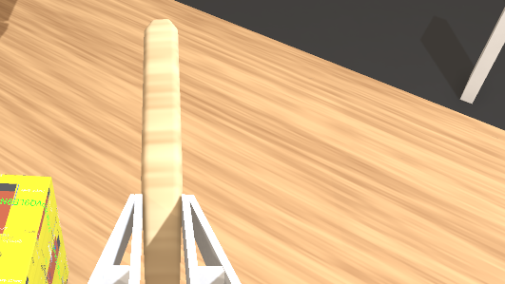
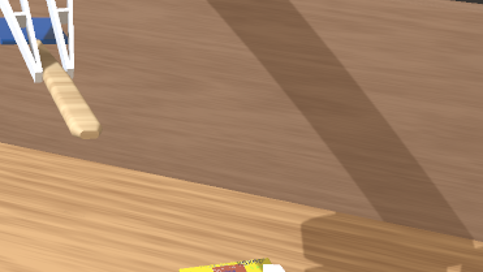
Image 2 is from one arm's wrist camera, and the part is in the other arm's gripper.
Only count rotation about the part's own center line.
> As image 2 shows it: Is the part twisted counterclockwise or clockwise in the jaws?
clockwise

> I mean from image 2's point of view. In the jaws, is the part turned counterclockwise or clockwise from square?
clockwise

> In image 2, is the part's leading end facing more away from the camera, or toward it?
toward

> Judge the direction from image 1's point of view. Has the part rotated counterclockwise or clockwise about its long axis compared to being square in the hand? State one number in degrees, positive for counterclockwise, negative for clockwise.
5.4
